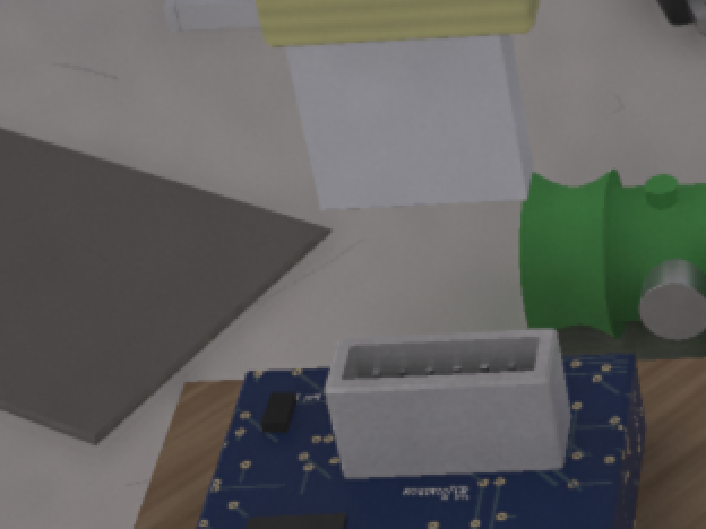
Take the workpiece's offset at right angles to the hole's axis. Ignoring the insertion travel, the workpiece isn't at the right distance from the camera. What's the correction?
Move it farther from the camera.
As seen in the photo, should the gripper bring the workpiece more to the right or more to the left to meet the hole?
It should bring it more to the left.
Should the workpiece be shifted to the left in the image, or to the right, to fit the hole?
It should be shifted to the left.
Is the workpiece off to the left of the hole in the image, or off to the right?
It's off to the right.
